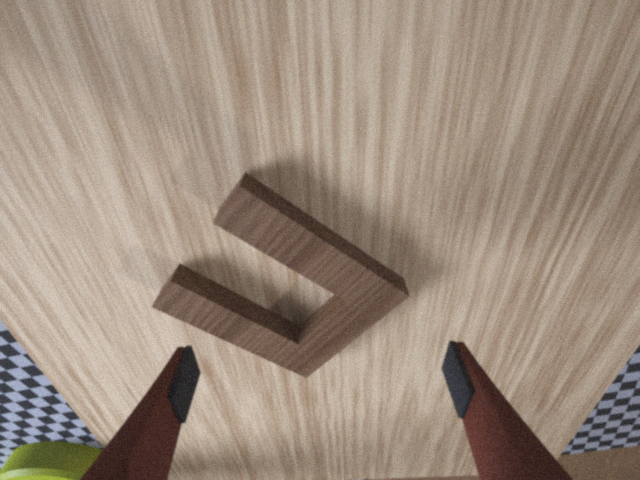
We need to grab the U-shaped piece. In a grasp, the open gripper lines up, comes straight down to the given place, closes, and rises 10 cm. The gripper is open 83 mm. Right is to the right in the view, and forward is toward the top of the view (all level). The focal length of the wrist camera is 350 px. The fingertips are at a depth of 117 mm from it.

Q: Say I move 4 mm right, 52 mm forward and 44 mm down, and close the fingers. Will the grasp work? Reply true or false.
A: false

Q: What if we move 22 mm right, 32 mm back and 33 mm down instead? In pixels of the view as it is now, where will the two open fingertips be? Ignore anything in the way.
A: (278, 341) and (457, 337)

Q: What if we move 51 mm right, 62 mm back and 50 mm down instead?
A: (336, 352) and (485, 349)

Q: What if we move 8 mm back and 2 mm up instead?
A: (200, 377) and (441, 373)

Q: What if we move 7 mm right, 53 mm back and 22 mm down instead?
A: (246, 390) and (421, 387)
